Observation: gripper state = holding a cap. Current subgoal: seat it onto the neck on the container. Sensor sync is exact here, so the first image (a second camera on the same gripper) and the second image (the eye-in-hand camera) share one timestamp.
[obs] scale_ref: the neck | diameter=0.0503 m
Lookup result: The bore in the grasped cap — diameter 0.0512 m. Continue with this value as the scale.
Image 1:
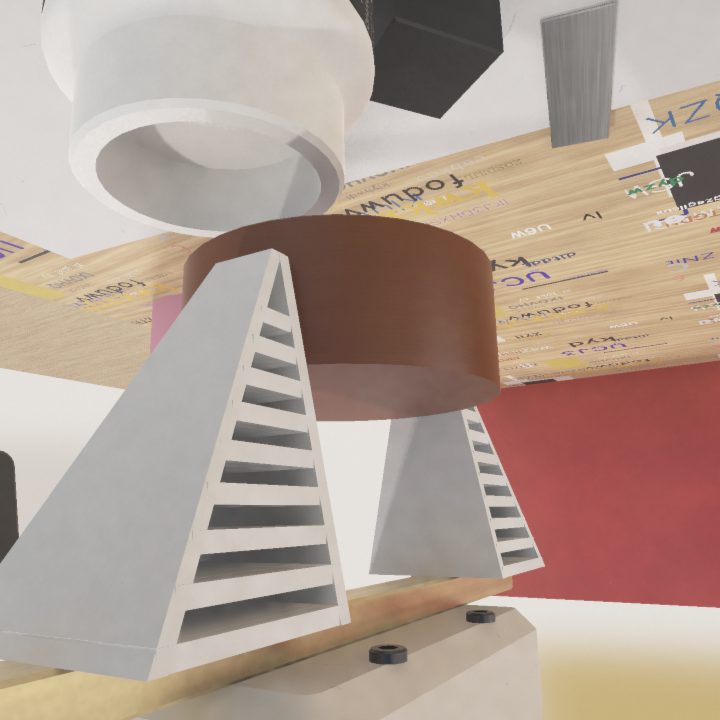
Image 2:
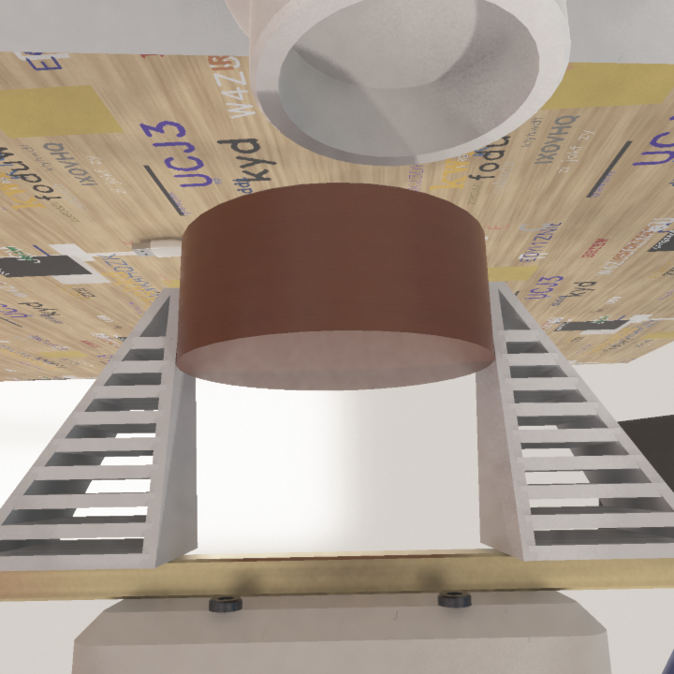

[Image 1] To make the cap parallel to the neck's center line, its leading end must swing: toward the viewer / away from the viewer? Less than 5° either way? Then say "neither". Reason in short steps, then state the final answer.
Leading end at x=338, y=281
20 mm back along its center line: x=340, y=388
If it were straight, that would be at x=340, y=388
The difference has a component of 0.0 px toward the viewer
At about 1.23 px/mm, that's 0.0 / 1.23 = 0.0 mm
Its tail end leans asin(0.0 / 20) = 0° that way
Answer: neither
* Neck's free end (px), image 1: x=212, y=185
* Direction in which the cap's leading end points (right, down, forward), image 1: [-0.02, -0.97, 0.23]
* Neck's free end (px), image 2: x=405, y=90
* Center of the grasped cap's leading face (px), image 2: x=333, y=252
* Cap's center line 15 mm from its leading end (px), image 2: x=335, y=330
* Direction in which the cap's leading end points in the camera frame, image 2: [-0.02, -0.97, 0.23]
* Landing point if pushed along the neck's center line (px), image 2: x=331, y=157
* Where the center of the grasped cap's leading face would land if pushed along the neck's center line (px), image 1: x=337, y=183
